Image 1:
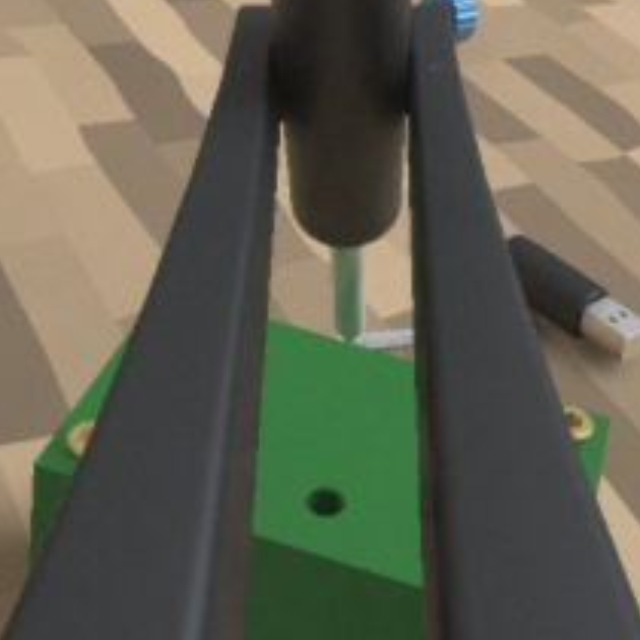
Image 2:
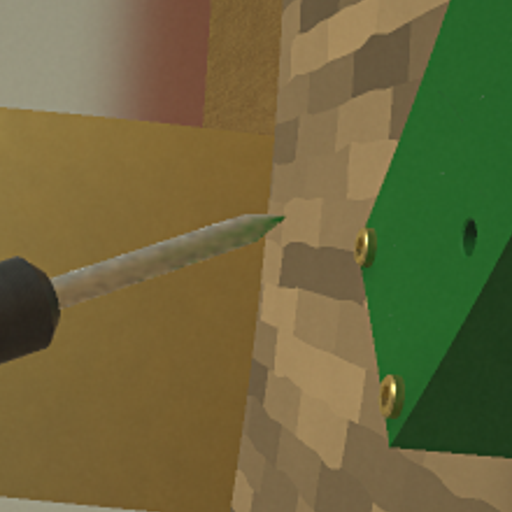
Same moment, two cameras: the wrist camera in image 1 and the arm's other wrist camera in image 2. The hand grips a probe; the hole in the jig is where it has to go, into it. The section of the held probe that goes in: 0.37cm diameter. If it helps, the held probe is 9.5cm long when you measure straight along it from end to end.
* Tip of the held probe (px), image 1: x=349, y=341
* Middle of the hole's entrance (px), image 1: x=324, y=500
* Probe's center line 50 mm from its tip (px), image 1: x=344, y=129
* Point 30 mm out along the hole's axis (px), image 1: x=356, y=314
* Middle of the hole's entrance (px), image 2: x=468, y=238
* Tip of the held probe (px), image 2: x=283, y=216
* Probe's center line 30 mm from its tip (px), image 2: x=82, y=284
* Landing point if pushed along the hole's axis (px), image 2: x=468, y=241
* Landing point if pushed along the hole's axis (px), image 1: x=322, y=502

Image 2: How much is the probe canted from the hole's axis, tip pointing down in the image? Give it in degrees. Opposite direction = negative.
-20

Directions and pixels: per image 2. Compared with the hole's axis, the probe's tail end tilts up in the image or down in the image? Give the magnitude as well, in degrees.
Down, 20°

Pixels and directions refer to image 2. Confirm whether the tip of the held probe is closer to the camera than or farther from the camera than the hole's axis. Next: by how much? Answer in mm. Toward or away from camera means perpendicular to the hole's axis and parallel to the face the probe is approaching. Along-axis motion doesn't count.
Closer, 0.2 mm

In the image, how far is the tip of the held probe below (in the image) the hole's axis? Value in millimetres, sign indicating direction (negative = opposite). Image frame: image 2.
0.4

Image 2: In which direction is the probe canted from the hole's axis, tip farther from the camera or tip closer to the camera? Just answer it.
Farther

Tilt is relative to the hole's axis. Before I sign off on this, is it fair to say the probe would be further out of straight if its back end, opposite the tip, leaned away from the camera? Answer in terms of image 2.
No
